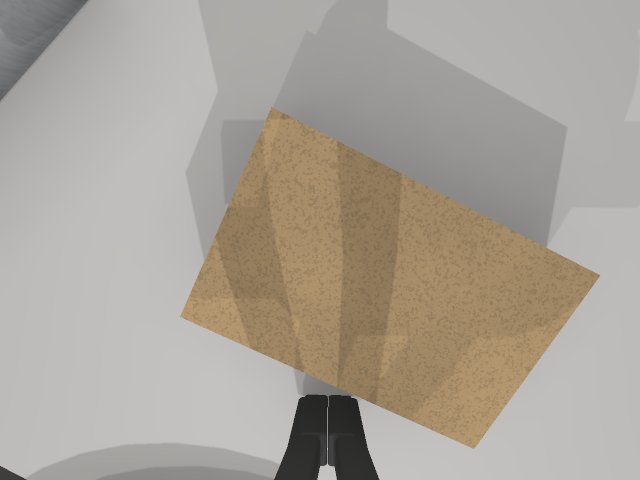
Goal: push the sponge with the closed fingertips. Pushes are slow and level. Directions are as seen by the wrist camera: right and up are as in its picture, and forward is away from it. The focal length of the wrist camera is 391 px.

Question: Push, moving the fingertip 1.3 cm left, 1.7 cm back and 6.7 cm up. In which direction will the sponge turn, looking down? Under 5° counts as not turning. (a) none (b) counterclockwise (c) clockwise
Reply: c
